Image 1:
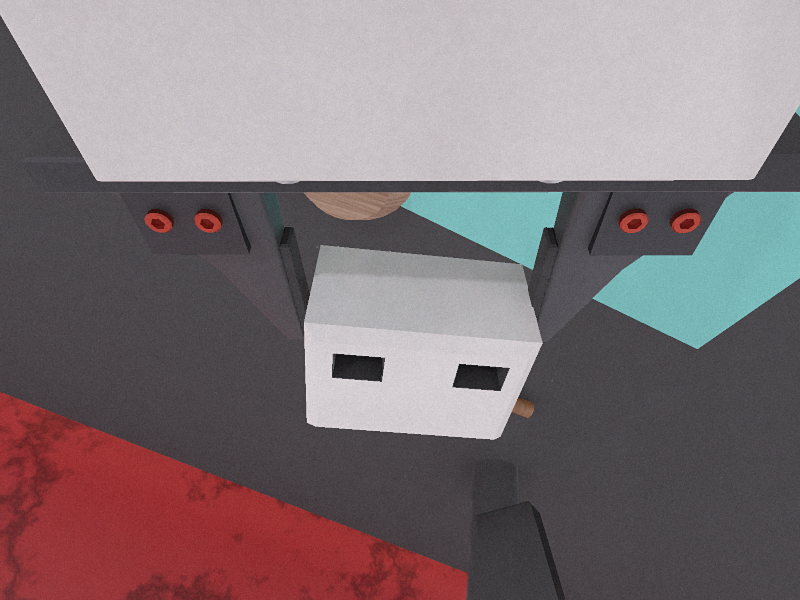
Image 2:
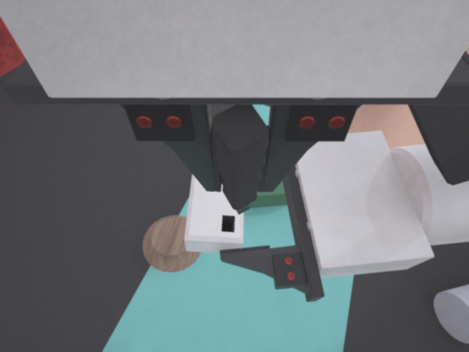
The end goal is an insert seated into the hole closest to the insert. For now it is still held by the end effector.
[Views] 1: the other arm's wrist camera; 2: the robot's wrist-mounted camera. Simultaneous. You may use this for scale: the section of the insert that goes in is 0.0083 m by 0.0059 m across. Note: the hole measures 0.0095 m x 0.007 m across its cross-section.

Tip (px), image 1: [507, 512]
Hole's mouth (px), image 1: [480, 377]
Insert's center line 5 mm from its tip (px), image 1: [516, 549]
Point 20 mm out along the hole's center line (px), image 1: [493, 475]
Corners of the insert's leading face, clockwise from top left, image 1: [476, 515], [528, 500], [537, 510], [487, 523]
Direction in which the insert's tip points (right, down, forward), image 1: [-0.13, -0.75, 0.65]
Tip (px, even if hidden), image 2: [239, 204]
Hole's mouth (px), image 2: [228, 223]
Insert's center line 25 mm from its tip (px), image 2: [239, 188]
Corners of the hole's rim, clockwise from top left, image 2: [222, 215], [234, 216], [234, 232], [221, 231]
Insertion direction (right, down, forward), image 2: [-0.09, 0.48, 0.87]
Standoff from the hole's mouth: 27.7 mm
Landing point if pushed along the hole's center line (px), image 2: [234, 224]
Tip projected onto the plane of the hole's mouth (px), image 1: [486, 366]
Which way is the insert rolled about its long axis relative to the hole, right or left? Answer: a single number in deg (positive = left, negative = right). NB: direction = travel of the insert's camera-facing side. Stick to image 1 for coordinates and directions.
32
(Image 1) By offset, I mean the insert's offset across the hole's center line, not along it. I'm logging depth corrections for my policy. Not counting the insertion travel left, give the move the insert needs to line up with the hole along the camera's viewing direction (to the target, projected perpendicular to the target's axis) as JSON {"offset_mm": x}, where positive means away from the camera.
{"offset_mm": 3.3}
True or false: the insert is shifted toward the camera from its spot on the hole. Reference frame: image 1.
True
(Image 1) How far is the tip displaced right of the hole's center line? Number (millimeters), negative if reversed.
1.4
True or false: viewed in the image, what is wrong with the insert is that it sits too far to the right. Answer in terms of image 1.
True
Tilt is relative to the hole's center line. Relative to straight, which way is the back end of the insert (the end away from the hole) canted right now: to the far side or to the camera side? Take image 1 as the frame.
Far side
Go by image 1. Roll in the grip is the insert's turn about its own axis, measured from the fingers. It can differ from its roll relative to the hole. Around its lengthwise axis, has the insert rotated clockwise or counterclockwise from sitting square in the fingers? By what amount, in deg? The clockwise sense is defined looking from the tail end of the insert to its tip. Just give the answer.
Counterclockwise, 30°
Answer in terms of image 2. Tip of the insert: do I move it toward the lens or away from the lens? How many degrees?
Toward the lens, 9°
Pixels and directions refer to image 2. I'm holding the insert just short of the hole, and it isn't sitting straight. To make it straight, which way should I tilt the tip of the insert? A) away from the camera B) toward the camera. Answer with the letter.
B
